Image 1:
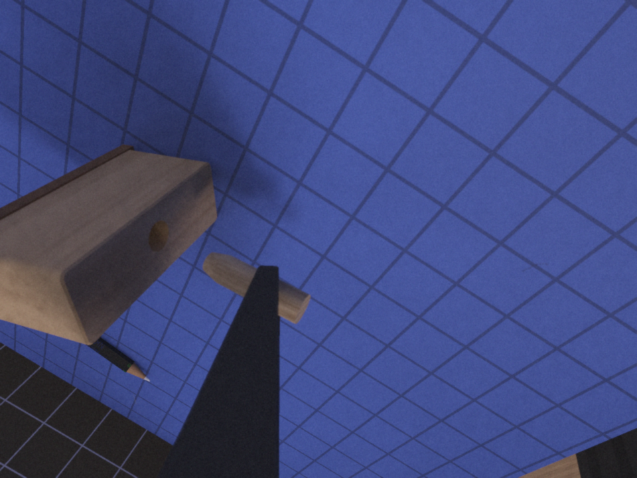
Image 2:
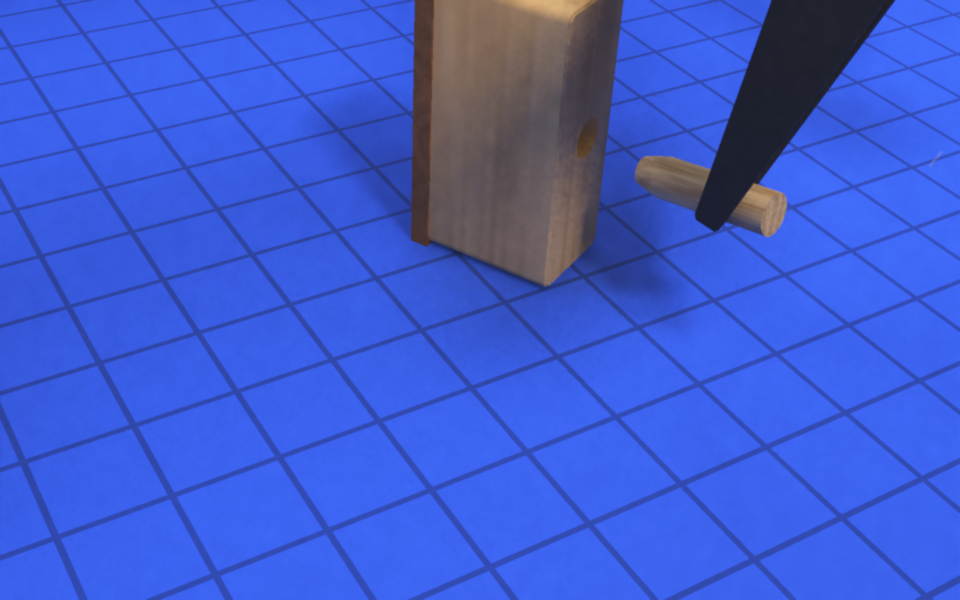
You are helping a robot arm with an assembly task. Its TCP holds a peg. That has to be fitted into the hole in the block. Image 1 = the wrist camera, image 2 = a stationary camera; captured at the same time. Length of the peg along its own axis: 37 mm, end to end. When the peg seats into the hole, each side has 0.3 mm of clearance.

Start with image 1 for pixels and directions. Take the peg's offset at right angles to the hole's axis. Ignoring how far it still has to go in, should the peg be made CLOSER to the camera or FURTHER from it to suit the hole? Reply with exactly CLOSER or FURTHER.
CLOSER

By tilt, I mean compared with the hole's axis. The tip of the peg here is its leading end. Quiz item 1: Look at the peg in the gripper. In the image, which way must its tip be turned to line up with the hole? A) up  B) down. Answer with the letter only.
B

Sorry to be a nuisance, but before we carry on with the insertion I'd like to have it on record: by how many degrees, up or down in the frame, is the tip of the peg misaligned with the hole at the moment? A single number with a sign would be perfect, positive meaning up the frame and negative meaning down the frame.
+13°
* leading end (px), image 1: [209, 261]
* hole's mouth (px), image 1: [159, 236]
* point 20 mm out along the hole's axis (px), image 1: [210, 247]
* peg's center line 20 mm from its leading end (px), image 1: [258, 286]
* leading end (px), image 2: [643, 170]
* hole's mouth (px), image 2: [587, 138]
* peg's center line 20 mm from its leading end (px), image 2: [711, 193]
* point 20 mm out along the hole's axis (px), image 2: [658, 162]
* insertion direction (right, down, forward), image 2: [-0.84, -0.36, 0.40]
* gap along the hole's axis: 19 mm
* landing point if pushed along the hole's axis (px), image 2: [576, 146]
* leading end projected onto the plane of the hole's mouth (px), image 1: [161, 251]
